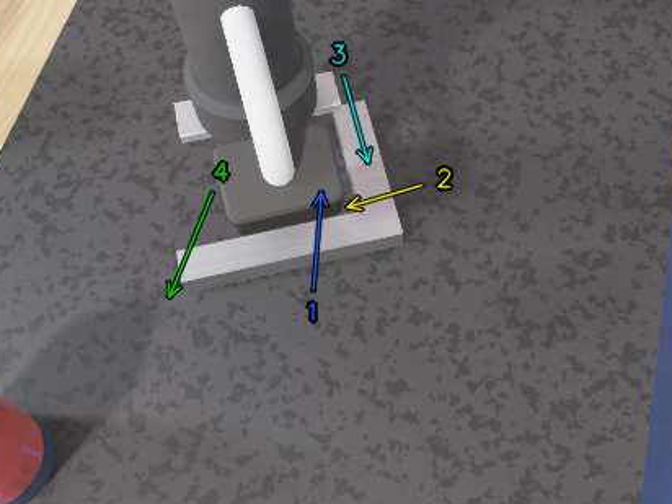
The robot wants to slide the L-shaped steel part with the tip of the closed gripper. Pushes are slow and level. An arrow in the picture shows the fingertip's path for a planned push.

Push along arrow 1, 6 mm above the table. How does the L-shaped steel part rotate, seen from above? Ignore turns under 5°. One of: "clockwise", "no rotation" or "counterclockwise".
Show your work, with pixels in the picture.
The push goes from [313, 290] to [321, 192].
In the picture, it goes mostly up.
The center of mass is at [318, 214].
The push's line passes through the center of mass.
Pushing up, through the center of mass, slides it with almost no turn.
Answer: no rotation
